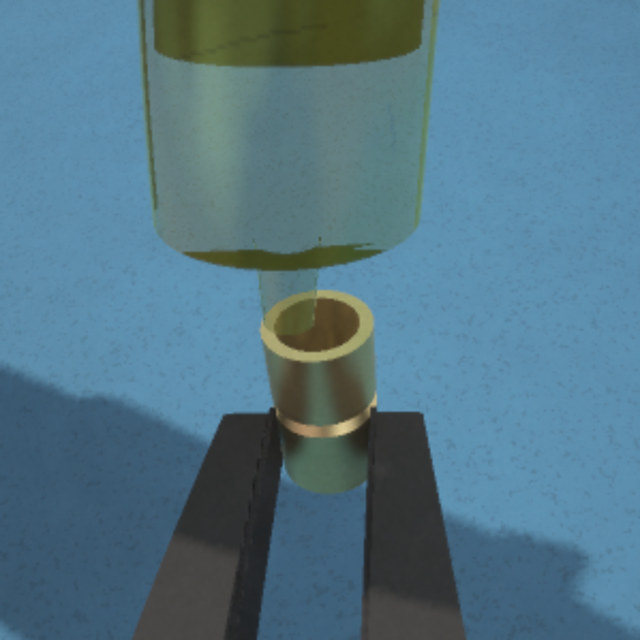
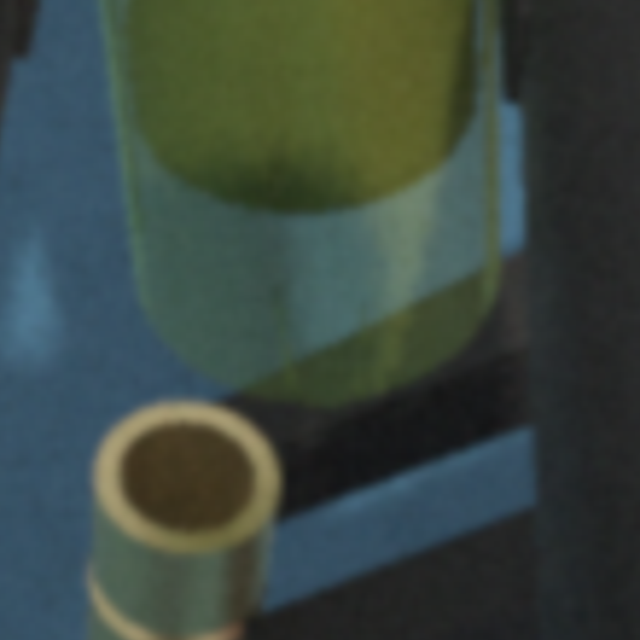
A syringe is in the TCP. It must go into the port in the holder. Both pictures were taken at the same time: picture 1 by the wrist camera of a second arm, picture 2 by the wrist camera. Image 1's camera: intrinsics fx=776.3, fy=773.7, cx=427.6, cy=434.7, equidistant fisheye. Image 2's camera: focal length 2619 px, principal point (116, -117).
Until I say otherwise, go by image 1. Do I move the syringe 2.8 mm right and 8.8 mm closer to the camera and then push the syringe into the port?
Not yet. That move goes the wrong way. Tilt the syringe's rear end 5 degrees left and 6 degrees closer to the camera, pivoting on its tip. Shift the syringe 2.8 mm right and 8.8 mm farther from the camera. Then slide it straight in.
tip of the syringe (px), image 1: (288, 321)
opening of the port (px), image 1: (316, 323)
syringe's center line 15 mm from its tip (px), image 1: (286, 174)
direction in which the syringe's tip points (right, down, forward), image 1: [-0.08, 0.76, 0.65]
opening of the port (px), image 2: (187, 475)
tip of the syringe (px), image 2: (325, 380)
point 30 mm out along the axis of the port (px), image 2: (213, 171)
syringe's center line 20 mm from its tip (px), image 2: (310, 170)
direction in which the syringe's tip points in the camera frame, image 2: [0.10, 0.77, 0.63]
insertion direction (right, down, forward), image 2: [-0.04, 0.76, 0.64]
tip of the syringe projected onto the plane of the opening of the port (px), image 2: (315, 452)
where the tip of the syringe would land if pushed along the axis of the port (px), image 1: (297, 380)
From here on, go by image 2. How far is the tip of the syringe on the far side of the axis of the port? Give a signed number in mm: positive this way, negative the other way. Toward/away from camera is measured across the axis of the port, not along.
3.4
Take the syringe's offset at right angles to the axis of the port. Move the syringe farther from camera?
No
